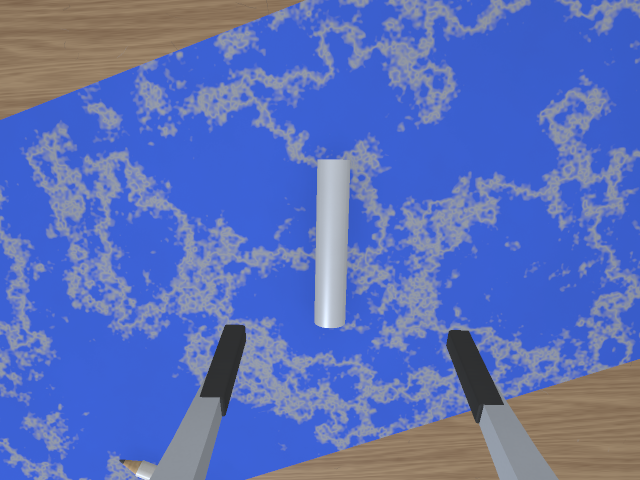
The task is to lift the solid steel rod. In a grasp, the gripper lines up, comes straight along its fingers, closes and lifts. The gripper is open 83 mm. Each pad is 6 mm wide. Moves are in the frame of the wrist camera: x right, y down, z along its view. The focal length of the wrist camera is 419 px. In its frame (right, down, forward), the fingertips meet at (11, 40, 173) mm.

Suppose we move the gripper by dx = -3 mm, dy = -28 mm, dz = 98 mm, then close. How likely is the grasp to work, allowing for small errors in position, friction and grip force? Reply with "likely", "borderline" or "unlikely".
likely
